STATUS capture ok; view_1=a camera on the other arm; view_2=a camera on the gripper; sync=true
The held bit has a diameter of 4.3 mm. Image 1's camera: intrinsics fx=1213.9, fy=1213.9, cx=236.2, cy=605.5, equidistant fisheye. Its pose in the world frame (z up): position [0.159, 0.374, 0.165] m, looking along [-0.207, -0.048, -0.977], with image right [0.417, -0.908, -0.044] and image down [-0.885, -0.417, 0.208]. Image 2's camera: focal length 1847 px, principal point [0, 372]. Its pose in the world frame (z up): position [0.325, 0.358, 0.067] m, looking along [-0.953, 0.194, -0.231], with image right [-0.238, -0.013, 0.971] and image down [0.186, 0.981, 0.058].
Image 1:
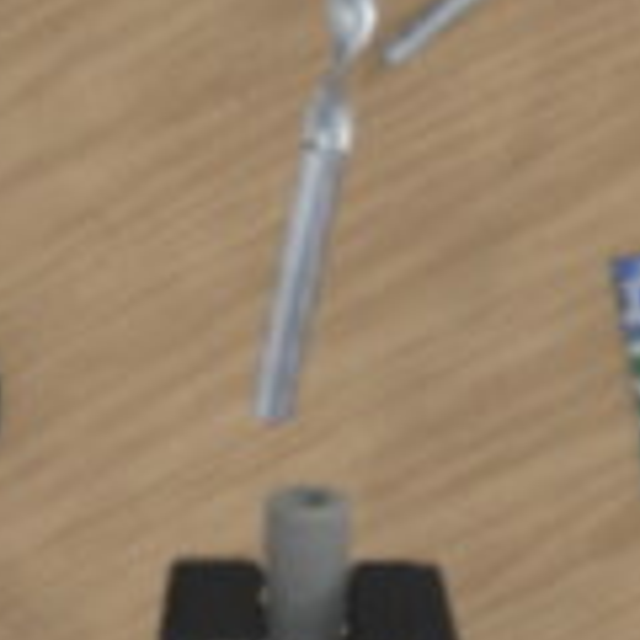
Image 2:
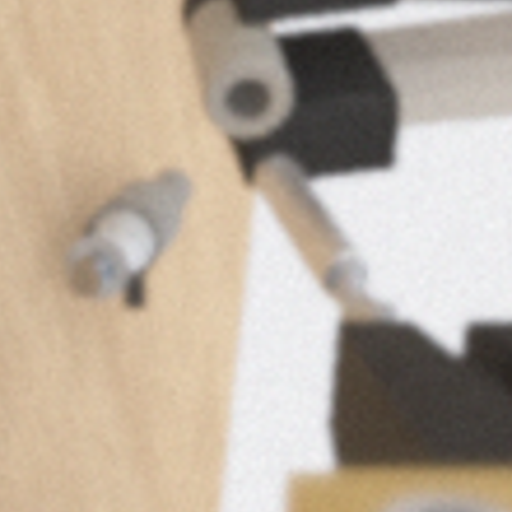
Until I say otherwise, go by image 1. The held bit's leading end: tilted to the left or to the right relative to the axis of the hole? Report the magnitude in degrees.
9° left
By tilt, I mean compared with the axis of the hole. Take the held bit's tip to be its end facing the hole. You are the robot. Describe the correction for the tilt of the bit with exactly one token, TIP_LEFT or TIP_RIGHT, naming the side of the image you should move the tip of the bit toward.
TIP_RIGHT
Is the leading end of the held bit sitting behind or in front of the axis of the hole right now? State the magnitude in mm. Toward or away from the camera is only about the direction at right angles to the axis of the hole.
1.5 mm in front
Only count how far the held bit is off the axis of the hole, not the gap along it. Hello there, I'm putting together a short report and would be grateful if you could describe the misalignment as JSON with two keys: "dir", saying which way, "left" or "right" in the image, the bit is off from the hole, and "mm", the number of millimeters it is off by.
{"dir": "left", "mm": 3.9}
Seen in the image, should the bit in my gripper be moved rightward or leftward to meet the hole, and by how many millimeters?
Rightward, 3.9 mm
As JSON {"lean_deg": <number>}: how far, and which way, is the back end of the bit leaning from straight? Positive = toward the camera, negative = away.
{"lean_deg": 4}
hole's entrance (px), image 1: [308, 497]
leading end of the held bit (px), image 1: [270, 416]
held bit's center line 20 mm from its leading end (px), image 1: [311, 210]
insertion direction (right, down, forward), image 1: [-0.01, 0.90, 0.44]
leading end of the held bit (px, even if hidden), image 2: [276, 177]
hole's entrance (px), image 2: [247, 100]
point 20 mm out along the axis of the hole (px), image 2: [277, 200]
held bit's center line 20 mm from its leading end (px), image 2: [327, 252]
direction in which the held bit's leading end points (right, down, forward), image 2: [-0.07, -0.41, 0.91]
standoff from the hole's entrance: 8.6 mm
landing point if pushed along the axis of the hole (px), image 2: [263, 135]
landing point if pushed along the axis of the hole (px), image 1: [268, 501]
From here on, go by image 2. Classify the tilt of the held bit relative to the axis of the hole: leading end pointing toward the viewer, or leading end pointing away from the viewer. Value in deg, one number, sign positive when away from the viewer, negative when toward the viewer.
+8
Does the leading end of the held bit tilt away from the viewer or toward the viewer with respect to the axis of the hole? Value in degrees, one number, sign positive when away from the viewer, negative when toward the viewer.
+8
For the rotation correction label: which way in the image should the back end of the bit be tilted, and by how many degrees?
Left, 6°
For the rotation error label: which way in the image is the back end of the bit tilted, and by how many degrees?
Right, 6°
